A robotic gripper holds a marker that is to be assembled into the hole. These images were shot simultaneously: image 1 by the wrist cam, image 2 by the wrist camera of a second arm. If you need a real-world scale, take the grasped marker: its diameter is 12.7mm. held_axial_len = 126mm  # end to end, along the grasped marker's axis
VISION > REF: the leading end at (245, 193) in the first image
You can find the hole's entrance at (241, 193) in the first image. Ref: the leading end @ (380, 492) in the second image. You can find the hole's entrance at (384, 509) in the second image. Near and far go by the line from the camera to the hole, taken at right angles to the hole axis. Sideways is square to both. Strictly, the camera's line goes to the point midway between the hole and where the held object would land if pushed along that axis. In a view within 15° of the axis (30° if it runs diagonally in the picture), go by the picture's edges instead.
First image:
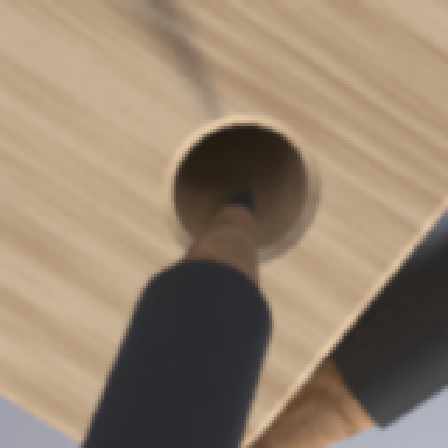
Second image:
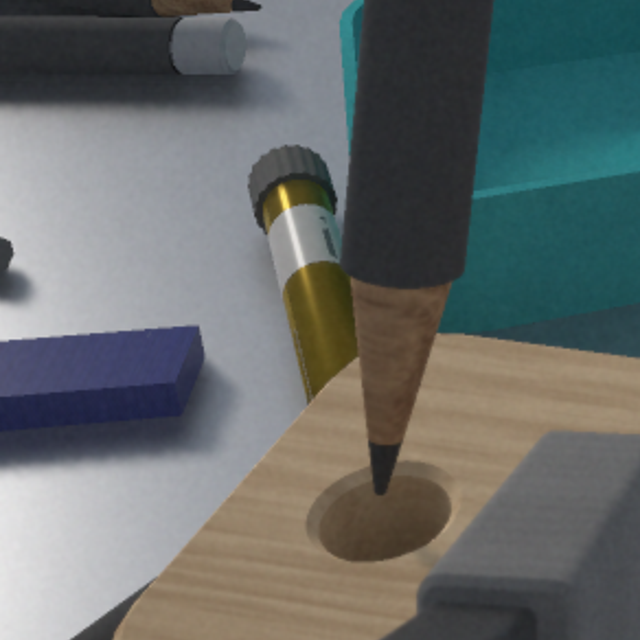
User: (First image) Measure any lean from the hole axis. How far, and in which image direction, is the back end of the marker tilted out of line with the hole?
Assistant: 14° to the left

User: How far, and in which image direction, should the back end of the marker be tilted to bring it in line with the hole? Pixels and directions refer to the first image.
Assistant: 14° to the right

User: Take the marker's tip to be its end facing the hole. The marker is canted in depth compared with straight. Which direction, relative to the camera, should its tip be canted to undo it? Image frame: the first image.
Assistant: Away from the camera

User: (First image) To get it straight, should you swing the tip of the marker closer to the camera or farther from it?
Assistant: farther

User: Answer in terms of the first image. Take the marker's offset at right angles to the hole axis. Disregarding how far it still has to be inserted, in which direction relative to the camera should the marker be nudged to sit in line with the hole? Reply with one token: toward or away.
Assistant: away

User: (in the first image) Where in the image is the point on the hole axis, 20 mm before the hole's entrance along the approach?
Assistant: (258, 265)

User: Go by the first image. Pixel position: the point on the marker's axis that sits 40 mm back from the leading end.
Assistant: (177, 400)

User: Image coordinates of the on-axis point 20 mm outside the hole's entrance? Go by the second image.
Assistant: (360, 357)

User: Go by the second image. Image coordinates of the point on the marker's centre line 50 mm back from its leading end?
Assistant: (424, 48)

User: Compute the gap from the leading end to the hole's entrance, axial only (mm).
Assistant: 3 mm

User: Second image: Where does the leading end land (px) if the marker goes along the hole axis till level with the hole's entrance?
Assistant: (384, 517)

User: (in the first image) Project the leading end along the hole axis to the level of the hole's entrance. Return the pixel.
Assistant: (243, 181)

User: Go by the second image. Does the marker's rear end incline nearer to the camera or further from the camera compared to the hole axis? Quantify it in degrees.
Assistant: Further, 7°

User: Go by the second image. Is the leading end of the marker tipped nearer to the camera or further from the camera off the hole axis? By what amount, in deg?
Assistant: Nearer, 7°
